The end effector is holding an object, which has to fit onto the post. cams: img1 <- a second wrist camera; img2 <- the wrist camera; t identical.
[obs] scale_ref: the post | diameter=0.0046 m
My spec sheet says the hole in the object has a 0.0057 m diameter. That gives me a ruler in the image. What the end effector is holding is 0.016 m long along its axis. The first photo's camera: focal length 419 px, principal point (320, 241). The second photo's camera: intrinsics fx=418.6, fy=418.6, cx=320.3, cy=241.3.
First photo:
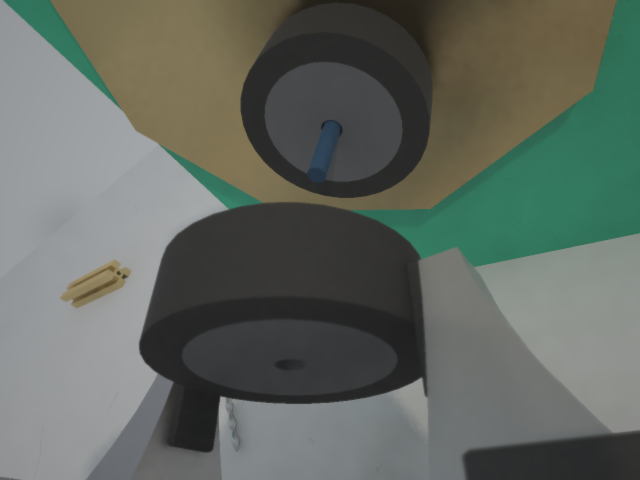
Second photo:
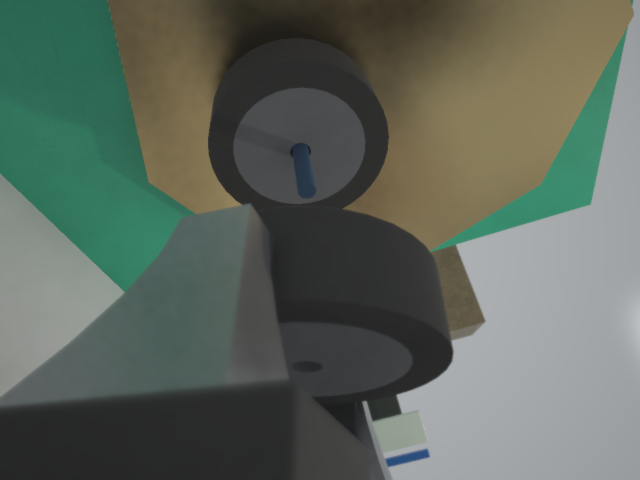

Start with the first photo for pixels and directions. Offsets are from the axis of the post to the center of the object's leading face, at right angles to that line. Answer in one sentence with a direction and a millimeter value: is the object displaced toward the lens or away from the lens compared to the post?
It is displaced 1.6 mm away from the lens.
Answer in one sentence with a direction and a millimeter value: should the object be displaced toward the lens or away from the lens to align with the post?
It should be displaced 1.6 mm toward the lens.
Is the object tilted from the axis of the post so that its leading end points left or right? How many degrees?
12.7° left
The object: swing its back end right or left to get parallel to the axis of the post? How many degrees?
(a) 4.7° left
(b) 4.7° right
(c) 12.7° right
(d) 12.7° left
d
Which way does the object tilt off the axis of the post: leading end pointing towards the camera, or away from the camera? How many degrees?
0.3° towards
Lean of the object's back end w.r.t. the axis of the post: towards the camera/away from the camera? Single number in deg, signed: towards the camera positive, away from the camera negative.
-0.3
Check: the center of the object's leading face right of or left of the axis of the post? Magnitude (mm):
2.5 mm right
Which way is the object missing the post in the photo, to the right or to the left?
It's missing it to the right.
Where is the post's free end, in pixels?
(316, 175)
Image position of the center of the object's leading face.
(294, 283)
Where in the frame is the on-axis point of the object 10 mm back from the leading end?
(292, 331)
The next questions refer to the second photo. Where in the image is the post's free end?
(307, 191)
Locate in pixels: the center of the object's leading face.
(308, 285)
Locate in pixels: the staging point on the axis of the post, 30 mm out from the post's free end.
(322, 284)
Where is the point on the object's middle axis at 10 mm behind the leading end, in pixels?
(307, 333)
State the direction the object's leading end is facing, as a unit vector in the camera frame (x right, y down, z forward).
[0.00, -0.81, 0.58]
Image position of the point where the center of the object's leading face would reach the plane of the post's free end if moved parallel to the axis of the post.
(296, 196)
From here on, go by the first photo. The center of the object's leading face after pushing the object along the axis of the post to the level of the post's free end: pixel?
(325, 183)
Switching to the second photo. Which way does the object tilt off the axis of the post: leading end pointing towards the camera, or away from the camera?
towards
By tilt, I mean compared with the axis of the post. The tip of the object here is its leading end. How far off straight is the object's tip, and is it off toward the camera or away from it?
10.0°, toward the camera
